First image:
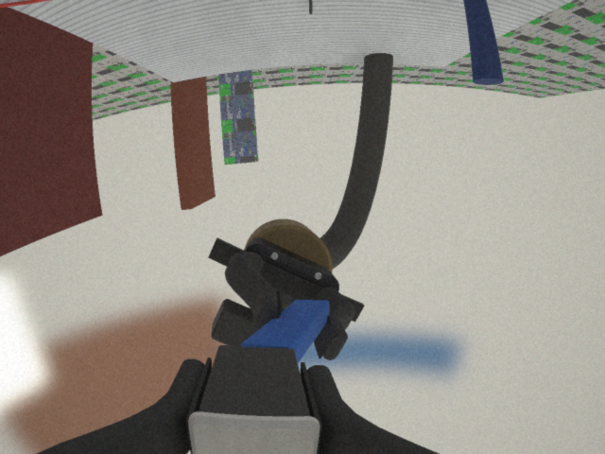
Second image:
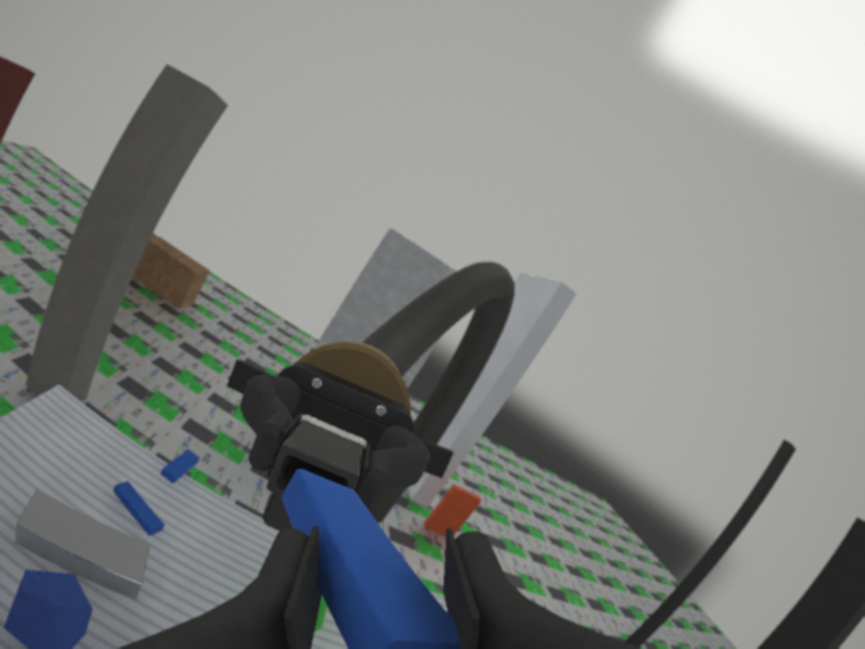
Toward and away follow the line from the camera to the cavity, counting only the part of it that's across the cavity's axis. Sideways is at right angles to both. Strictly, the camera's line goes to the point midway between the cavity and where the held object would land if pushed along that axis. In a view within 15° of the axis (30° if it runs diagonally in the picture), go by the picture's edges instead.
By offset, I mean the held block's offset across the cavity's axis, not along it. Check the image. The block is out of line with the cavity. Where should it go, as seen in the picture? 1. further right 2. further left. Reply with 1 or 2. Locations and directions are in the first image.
2
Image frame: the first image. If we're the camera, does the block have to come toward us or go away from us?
toward us
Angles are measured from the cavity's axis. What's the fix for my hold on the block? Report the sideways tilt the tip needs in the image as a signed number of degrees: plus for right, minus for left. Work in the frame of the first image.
24°
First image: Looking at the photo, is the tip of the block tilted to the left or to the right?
To the left.
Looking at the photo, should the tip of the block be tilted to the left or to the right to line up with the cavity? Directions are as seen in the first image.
To the right.
